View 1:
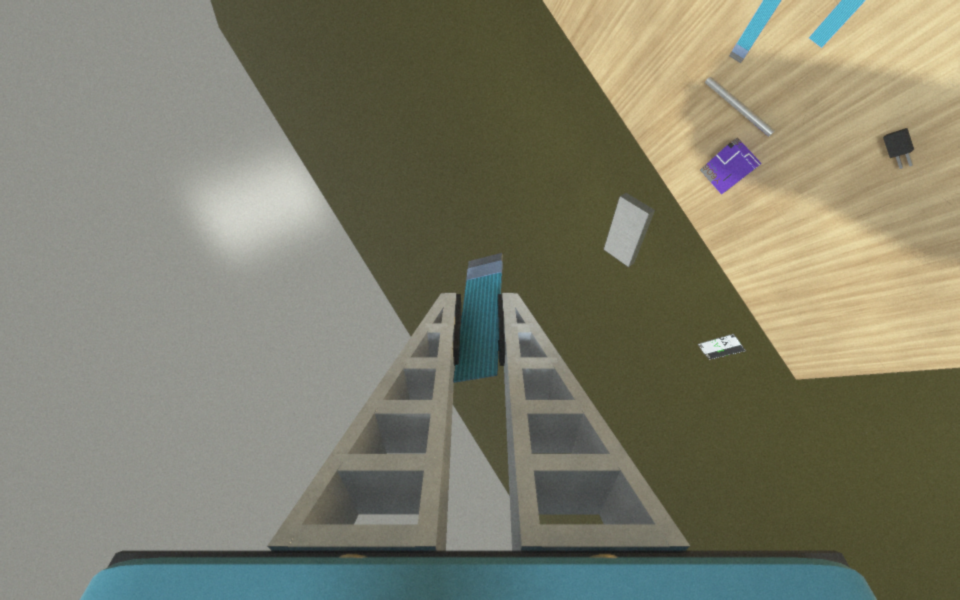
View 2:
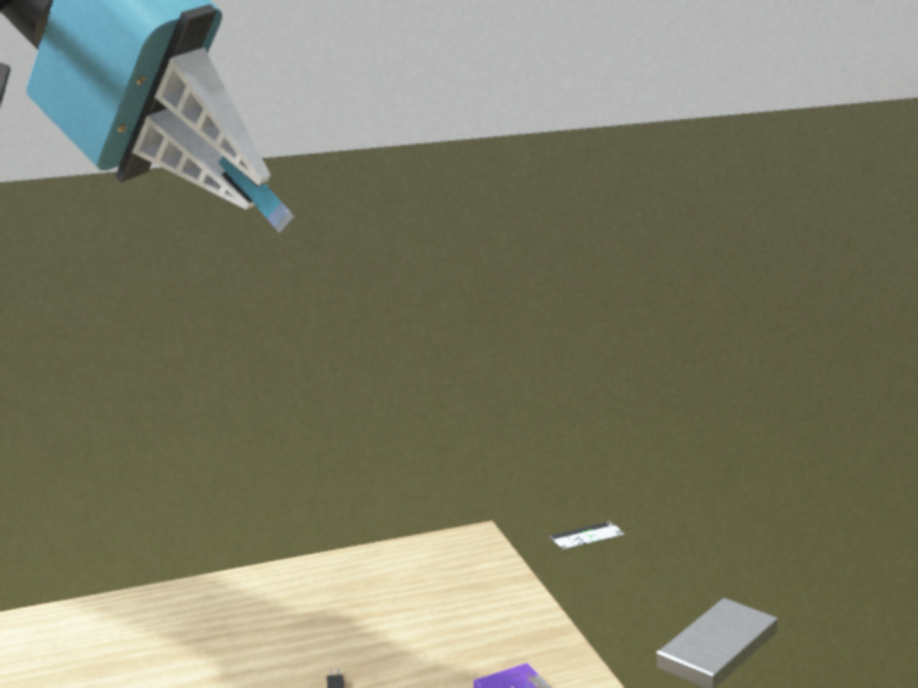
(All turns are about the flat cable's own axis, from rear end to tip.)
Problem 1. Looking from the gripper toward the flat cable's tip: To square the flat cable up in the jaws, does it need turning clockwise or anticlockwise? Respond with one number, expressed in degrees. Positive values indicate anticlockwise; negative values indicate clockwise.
-20
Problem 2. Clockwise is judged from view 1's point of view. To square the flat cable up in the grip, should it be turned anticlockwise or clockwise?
clockwise
